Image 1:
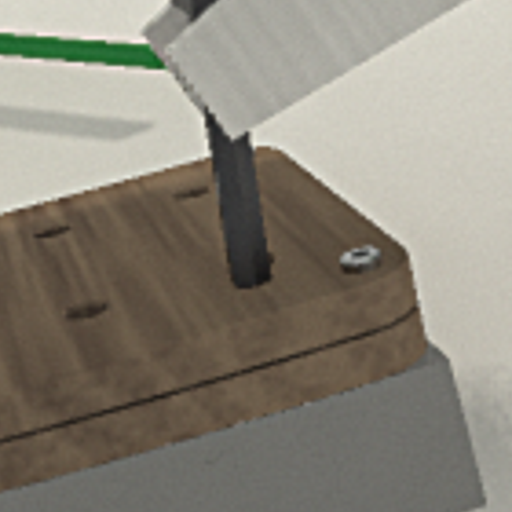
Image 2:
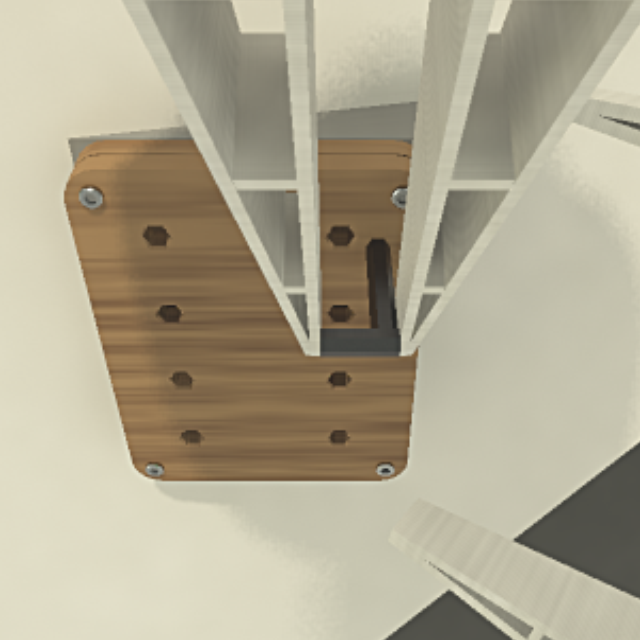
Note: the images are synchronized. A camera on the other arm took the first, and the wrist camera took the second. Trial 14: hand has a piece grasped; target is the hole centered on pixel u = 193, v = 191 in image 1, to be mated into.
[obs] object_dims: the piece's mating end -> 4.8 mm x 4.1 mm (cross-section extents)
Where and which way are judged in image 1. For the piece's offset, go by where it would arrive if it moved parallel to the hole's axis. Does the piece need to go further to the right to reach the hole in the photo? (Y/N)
N

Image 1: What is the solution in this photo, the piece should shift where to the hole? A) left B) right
A

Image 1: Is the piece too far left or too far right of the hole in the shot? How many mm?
Right, 4 mm

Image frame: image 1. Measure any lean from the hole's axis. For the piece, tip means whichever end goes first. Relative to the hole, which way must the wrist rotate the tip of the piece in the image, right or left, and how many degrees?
Right, 4 degrees

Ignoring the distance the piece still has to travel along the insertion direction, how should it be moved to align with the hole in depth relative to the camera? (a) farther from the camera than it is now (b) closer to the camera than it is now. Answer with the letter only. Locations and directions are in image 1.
a
